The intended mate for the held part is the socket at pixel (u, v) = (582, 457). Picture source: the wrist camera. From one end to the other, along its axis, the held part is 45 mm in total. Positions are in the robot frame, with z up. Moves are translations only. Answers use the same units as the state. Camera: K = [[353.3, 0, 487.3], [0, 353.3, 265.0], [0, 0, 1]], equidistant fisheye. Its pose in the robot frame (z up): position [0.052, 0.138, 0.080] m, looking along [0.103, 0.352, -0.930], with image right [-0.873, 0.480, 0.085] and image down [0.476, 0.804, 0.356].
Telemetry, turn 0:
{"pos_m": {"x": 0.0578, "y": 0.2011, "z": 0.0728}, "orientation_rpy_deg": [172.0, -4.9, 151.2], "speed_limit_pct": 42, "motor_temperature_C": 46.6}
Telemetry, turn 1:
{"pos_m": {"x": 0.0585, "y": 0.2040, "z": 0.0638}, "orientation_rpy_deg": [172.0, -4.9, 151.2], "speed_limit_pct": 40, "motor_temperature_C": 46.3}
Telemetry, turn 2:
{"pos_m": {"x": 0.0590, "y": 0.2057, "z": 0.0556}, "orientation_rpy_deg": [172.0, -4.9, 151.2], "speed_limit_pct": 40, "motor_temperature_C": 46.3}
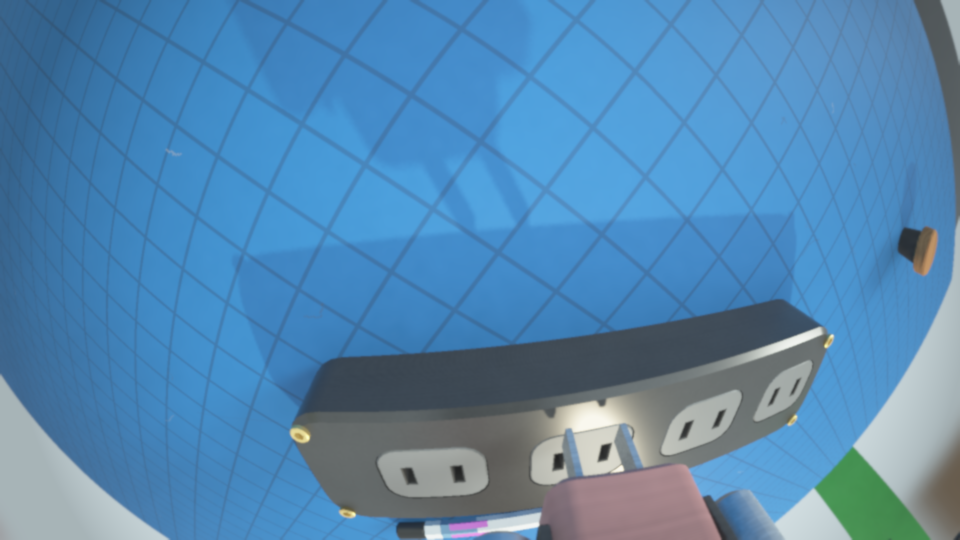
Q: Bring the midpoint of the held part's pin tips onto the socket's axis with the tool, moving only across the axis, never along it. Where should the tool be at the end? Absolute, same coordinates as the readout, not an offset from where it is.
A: {"x": 0.0651, "y": 0.2192, "z": 0.0556}
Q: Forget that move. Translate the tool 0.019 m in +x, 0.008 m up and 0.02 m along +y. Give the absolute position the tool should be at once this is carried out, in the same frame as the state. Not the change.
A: {"x": 0.0780, "y": 0.2257, "z": 0.0636}
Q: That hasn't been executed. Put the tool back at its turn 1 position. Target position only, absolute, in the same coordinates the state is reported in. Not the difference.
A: {"x": 0.0585, "y": 0.2040, "z": 0.0638}
